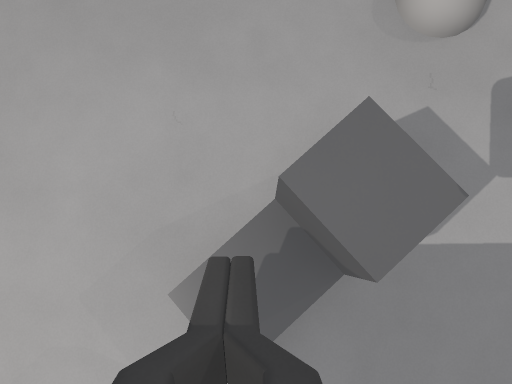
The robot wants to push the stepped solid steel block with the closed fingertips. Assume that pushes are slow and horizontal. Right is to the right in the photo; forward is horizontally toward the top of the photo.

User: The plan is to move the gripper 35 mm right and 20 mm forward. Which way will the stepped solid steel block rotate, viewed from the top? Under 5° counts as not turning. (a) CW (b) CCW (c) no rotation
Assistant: c

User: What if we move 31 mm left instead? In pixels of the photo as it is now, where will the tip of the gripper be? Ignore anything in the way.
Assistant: [132, 285]
